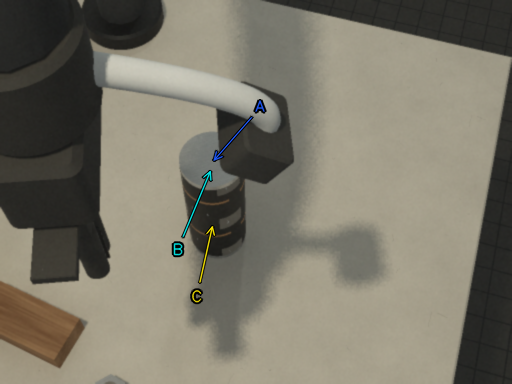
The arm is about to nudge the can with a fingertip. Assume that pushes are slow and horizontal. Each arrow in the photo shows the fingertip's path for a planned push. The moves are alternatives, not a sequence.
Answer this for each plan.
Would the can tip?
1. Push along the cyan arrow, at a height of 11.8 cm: Yes.
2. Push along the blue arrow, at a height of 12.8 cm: Yes.
